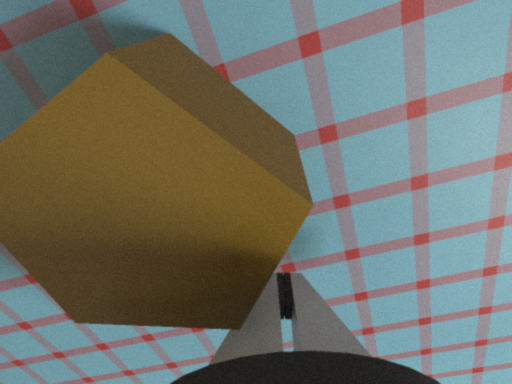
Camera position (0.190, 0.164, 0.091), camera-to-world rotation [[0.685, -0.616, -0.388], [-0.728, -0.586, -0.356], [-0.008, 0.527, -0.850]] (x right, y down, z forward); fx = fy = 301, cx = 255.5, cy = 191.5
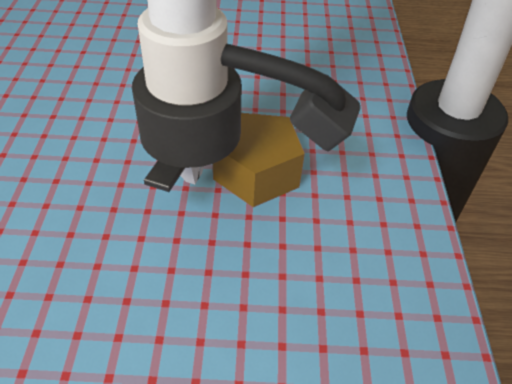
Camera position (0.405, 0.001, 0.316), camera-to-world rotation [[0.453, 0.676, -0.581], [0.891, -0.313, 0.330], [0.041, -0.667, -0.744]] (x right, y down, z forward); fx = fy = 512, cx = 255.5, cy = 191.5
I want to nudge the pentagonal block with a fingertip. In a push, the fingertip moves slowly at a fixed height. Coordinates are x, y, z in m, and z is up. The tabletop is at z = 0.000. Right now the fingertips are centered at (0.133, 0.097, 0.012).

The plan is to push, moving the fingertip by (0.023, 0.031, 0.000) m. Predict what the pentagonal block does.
It slides, and turns counterclockwise by about 25° (seen from above).
